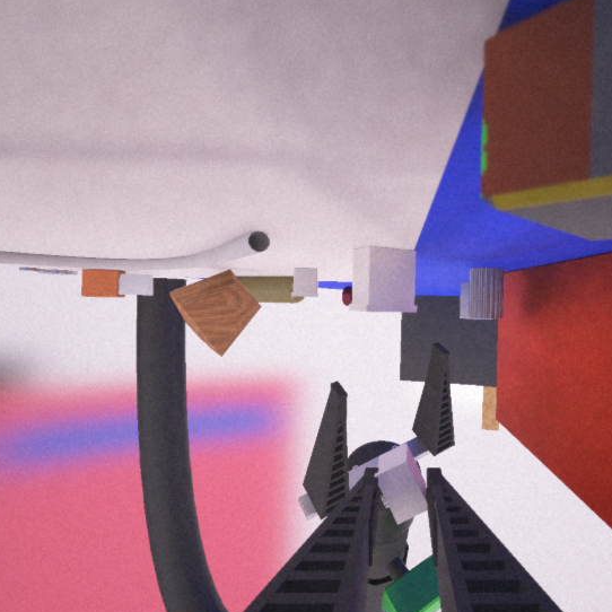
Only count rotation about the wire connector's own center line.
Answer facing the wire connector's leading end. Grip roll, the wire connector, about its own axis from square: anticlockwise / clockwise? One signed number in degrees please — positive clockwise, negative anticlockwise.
26
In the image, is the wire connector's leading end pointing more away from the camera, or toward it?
away
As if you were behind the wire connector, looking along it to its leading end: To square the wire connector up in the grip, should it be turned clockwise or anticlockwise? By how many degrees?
26° clockwise
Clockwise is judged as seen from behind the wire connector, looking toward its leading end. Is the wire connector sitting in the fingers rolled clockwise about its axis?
no
